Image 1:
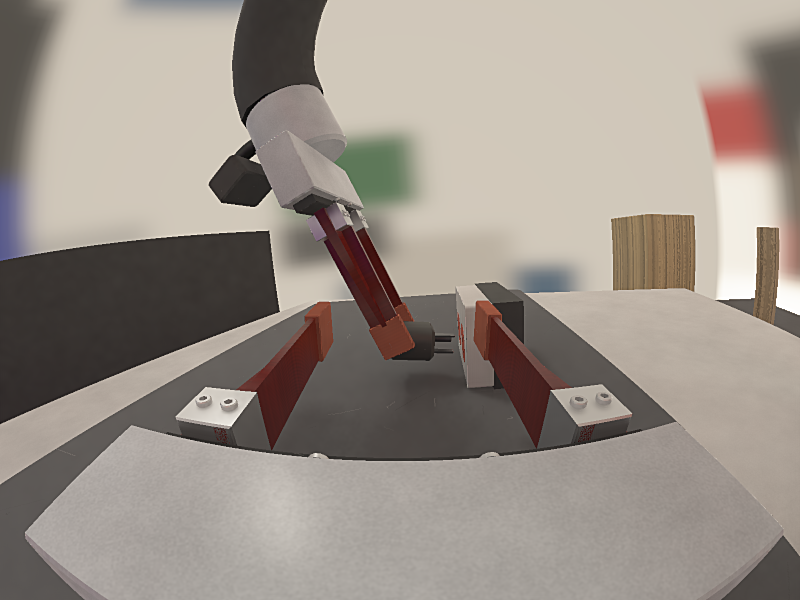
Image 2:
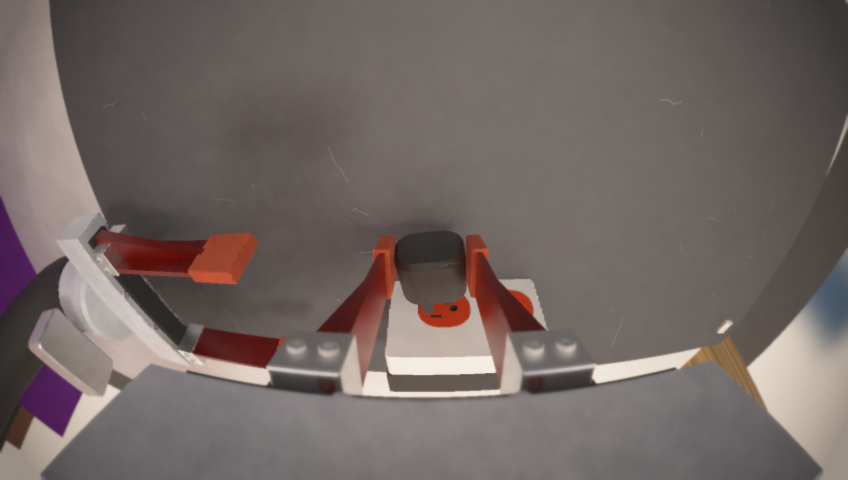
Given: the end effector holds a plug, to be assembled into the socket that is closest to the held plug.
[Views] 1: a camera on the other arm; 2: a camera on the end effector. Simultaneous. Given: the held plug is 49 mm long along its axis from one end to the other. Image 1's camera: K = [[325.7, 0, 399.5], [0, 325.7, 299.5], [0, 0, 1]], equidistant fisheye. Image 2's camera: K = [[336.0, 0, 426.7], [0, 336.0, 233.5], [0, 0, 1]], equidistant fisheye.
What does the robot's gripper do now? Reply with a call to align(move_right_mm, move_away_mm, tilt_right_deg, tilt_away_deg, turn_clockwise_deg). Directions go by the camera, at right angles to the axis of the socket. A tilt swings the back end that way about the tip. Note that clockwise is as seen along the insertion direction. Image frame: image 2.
align(3.9, 3.3, 6, 8, 0)
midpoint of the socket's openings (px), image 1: (462, 342)
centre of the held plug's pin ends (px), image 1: (452, 341)
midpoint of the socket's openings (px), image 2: (444, 308)
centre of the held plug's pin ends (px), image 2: (437, 302)
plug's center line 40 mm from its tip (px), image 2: (430, 258)
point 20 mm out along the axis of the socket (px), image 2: (444, 285)
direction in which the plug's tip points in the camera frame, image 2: [0.12, 0.71, 0.69]
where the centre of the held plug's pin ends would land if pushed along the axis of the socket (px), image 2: (437, 312)
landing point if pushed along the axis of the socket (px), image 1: (463, 340)

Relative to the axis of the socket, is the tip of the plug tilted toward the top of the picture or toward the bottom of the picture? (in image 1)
down
